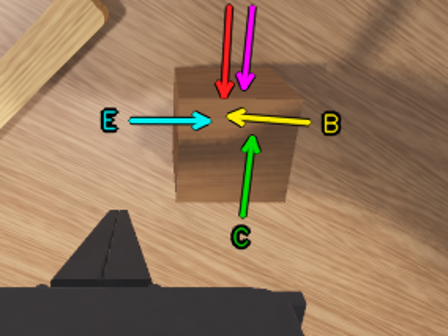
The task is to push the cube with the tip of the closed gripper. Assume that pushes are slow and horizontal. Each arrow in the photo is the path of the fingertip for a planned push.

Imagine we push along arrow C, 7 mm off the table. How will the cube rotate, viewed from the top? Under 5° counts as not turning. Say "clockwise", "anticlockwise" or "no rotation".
anticlockwise
